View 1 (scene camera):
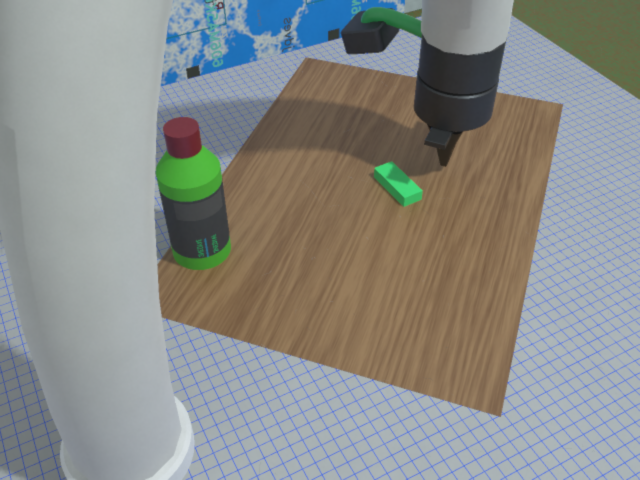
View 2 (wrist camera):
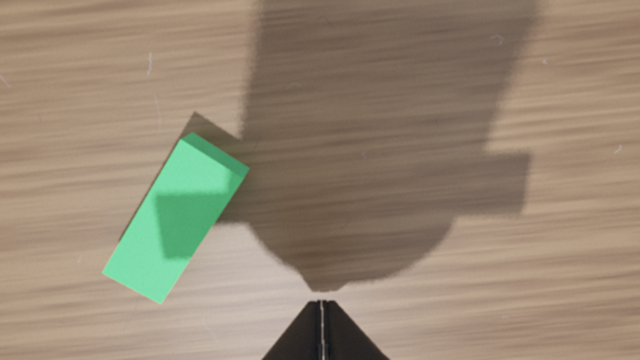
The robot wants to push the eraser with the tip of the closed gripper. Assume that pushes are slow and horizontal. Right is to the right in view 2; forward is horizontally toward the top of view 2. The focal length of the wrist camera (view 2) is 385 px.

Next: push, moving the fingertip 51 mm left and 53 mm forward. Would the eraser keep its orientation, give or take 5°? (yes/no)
no
